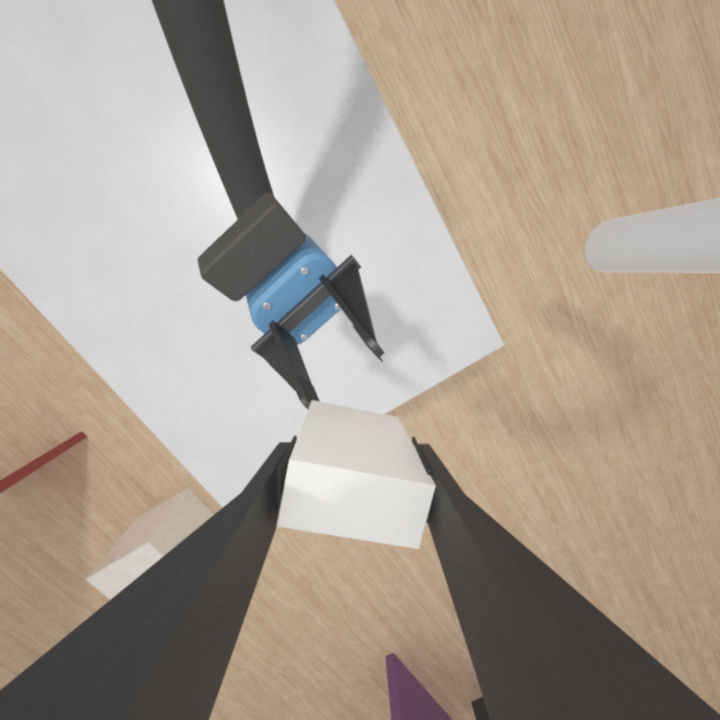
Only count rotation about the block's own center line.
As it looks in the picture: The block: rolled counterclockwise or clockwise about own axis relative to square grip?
clockwise
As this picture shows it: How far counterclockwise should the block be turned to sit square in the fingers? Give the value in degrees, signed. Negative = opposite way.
11.4
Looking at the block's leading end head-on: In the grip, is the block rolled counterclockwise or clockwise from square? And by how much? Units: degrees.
11.4° counterclockwise
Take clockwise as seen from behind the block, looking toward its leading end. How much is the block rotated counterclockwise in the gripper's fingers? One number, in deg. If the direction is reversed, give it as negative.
-11.4
